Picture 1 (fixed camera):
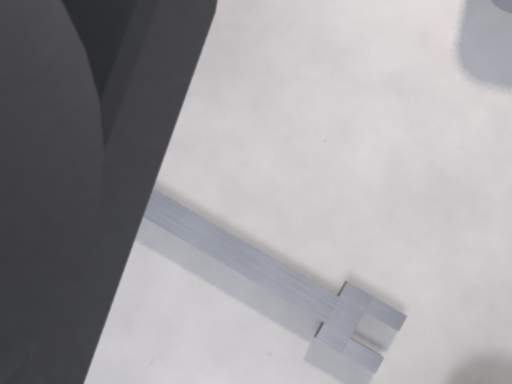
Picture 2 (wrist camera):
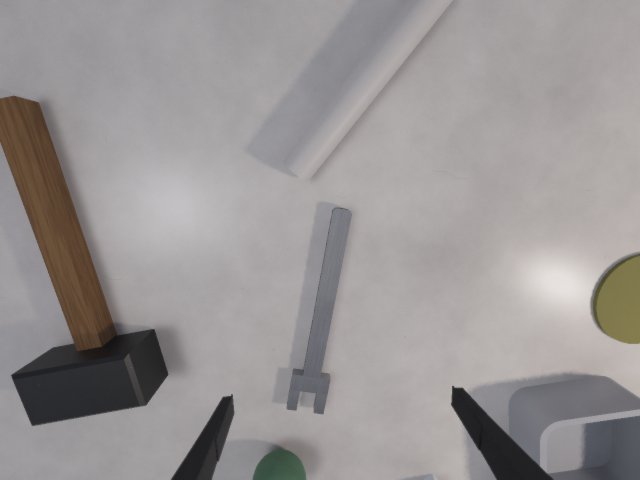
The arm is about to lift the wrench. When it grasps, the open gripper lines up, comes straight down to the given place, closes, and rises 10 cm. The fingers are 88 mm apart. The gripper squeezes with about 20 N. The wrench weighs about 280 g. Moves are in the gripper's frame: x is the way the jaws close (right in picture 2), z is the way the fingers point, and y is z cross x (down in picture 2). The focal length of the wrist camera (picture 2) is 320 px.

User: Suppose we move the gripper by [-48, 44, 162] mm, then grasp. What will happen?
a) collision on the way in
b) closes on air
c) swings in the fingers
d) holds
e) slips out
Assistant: a

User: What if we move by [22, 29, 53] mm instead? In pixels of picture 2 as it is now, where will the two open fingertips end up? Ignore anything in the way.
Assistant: [298, 383] and [447, 377]

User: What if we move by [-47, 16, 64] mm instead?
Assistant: [183, 355] and [329, 350]

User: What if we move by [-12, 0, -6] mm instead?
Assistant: [198, 415] and [427, 406]

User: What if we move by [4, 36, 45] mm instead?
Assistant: [264, 404] and [420, 398]
